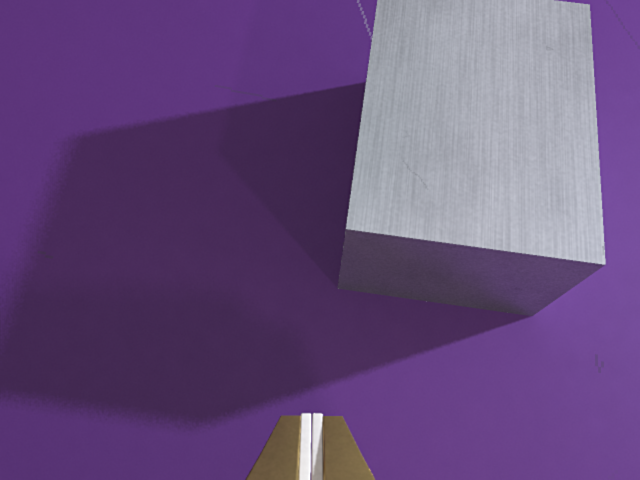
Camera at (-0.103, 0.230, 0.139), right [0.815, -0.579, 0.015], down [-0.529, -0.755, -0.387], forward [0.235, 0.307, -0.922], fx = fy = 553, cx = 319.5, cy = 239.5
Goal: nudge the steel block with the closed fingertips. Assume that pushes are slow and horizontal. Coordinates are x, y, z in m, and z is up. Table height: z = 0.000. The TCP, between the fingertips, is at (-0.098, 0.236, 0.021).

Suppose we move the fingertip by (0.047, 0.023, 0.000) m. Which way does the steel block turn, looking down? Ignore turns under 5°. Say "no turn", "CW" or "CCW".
no turn

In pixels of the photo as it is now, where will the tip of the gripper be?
(416, 227)
